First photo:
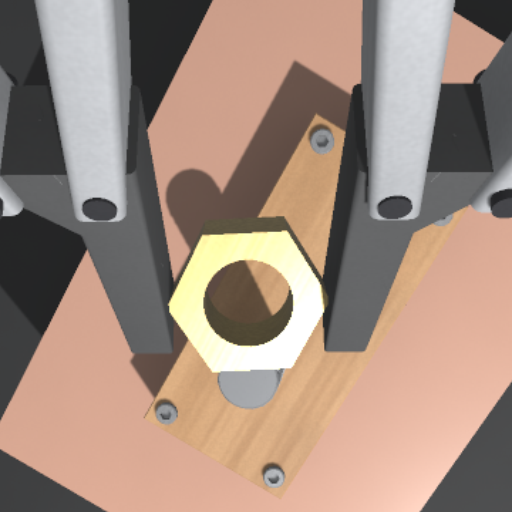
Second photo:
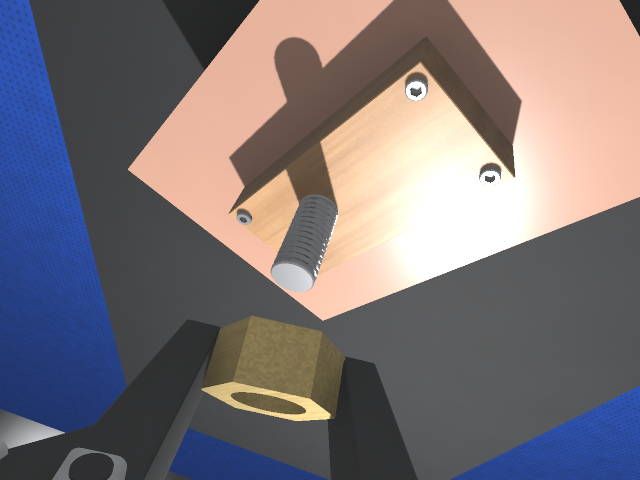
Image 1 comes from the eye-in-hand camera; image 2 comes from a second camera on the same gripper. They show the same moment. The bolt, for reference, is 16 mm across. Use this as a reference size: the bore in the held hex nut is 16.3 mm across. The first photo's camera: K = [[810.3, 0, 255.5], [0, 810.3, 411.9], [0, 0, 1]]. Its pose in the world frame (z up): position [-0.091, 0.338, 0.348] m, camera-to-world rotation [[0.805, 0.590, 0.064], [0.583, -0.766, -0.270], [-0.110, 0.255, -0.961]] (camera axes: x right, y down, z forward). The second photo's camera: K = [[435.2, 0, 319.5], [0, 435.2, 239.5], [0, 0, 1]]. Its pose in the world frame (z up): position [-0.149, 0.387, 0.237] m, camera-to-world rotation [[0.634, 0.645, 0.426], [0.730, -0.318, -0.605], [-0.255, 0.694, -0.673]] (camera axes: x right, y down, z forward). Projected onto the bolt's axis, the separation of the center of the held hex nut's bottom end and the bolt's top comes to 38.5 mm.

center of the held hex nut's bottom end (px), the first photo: (248, 283)
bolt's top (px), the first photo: (247, 379)
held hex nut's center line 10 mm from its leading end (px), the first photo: (248, 298)
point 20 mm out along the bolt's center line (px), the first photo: (237, 398)
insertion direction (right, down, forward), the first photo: [0.11, -0.25, 0.96]
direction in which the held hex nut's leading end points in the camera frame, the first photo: [-0.01, -0.42, 0.91]
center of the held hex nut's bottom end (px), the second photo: (282, 342)
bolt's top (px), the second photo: (291, 278)
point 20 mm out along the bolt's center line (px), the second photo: (272, 327)
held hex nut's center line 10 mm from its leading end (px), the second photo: (272, 386)
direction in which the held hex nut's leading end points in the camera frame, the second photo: [0.17, -0.83, 0.53]
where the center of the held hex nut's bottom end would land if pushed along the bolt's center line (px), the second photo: (324, 228)
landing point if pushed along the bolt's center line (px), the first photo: (267, 267)
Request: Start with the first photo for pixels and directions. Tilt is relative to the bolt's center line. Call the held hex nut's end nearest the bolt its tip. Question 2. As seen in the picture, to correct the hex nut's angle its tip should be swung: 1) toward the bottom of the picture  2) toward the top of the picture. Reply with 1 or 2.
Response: 1
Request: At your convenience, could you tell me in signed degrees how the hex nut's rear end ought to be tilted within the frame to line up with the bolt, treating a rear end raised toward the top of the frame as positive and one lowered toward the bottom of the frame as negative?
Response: +10°
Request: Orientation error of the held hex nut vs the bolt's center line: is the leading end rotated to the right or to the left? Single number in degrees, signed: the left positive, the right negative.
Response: 7
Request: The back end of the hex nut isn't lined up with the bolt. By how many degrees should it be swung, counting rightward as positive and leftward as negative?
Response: -7°
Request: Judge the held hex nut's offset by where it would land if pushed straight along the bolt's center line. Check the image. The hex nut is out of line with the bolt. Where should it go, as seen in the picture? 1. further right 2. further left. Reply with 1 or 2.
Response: 2
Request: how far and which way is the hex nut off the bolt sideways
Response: 4.8 mm right
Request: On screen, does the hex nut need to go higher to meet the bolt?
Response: No
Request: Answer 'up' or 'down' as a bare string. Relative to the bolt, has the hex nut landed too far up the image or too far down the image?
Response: up
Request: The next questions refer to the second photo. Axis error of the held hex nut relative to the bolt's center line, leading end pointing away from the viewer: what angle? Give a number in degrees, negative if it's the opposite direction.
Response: -10
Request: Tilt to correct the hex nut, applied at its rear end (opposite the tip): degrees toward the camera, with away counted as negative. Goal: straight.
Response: 10°
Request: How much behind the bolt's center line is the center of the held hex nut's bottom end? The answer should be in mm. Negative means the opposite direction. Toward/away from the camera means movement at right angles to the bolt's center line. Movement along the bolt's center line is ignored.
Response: -28.1
